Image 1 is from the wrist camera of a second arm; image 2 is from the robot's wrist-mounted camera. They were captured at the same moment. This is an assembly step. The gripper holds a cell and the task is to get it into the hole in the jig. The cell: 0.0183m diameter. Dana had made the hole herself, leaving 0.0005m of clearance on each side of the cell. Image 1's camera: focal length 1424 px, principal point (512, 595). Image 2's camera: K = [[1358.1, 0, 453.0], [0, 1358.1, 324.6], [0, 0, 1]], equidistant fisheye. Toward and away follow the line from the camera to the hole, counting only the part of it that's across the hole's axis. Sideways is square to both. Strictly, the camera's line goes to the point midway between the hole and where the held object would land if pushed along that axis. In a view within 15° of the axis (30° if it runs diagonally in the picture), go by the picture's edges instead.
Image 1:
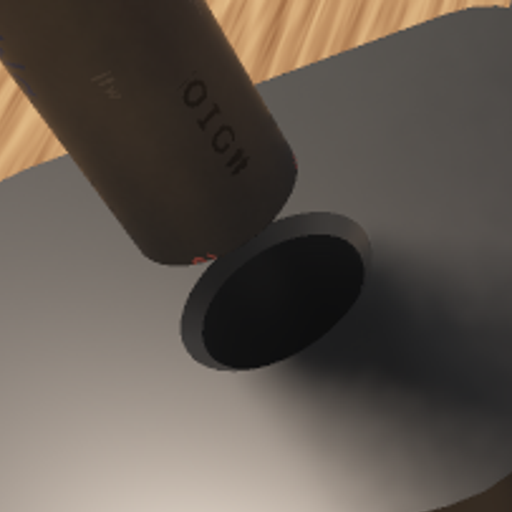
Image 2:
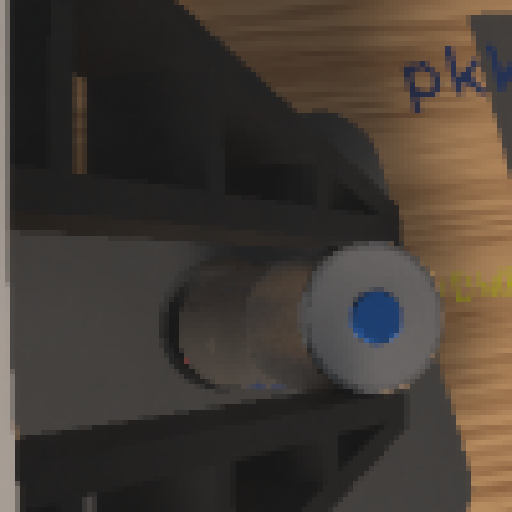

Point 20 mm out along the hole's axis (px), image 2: (254, 324)
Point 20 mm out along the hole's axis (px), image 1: (173, 141)
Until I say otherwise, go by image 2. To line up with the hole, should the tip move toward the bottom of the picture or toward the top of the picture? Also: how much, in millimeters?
Up, 1.0 mm
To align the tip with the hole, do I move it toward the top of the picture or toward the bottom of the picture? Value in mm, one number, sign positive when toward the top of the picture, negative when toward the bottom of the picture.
1.0
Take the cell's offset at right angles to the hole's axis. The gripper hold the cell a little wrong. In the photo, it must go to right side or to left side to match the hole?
Right side
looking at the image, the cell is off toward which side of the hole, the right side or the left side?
the left side
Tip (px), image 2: (232, 330)
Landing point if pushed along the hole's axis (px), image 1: (270, 280)
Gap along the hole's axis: 11.2 mm
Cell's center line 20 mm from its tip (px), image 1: (107, 35)
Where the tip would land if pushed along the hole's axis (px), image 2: (215, 330)
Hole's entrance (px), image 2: (223, 324)
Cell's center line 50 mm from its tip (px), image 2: (332, 321)
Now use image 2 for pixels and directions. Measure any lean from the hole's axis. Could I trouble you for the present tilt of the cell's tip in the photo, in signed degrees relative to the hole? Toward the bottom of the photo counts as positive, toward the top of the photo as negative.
+2°
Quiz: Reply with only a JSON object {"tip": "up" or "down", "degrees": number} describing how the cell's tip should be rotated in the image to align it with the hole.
{"tip": "up", "degrees": 2}
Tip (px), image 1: (216, 201)
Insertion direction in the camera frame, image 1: [0.35, 0.54, 0.77]
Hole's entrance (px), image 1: (274, 289)
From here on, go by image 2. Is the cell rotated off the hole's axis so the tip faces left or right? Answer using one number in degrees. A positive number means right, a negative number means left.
-1
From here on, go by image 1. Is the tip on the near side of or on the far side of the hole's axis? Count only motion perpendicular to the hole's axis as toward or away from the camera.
Far side
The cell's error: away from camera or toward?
Away from the camera.
